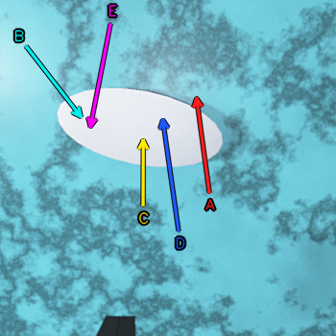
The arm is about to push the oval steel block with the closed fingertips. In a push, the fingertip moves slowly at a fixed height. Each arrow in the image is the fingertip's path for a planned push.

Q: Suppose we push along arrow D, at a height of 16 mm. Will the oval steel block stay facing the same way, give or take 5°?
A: No

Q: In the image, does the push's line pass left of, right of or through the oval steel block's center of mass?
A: Right of it

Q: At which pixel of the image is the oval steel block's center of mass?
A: (142, 126)

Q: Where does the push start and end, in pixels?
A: From (178, 230) to (162, 120)
